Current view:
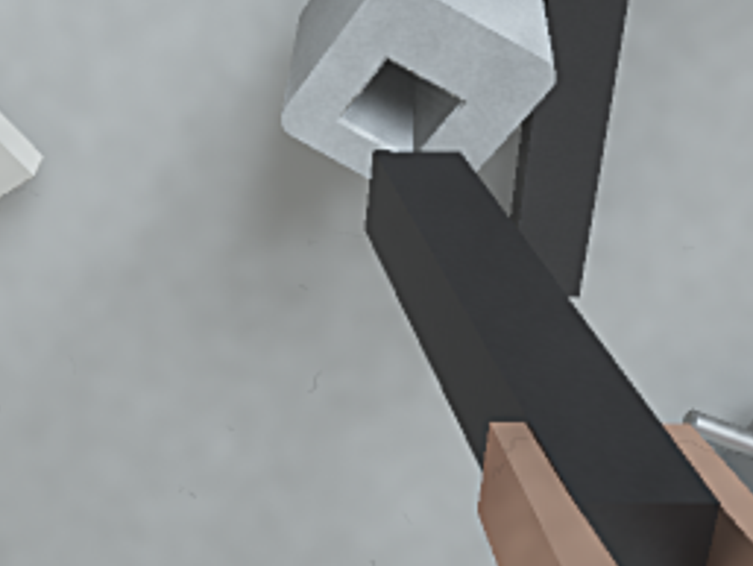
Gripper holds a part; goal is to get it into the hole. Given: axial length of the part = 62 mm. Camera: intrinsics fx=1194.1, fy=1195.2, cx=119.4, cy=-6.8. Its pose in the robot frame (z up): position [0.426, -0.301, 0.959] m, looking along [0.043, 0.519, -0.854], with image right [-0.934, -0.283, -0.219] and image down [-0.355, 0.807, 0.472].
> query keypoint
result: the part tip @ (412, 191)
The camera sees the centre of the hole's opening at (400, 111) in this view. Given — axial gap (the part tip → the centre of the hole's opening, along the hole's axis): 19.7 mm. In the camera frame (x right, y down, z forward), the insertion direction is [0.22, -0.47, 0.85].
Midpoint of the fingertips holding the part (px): (578, 460)
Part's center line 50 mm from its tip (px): (574, 460)
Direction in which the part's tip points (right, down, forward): [-0.04, -0.29, 0.96]
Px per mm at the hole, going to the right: 7.4
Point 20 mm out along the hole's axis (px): (397, 200)
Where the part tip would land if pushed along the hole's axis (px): (413, 103)
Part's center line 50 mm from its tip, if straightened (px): (406, 539)
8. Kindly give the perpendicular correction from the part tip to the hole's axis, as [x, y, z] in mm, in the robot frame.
[1.1, 2.0, 0.0]
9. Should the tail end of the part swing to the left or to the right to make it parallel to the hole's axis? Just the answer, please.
Left
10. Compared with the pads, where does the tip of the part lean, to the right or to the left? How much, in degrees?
0.0 deg
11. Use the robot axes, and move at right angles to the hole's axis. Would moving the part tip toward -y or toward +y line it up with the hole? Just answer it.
+y
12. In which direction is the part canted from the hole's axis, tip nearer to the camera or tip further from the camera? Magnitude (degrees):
Further, 10.9 deg
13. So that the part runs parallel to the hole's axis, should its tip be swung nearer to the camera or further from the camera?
Nearer
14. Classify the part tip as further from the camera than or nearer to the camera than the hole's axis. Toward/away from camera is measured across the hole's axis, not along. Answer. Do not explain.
Nearer
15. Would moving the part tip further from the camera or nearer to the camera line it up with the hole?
Further
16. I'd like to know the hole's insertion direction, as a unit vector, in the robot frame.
[0.00, 0.00, -1.00]
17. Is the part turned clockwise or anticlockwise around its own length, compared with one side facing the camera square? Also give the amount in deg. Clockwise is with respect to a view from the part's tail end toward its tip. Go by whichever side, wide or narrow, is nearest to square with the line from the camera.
Clockwise, 33.8 deg
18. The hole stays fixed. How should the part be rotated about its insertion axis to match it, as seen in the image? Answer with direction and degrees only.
clockwise 25.6 degrees
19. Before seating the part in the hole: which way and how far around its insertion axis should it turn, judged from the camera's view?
clockwise 25.6°
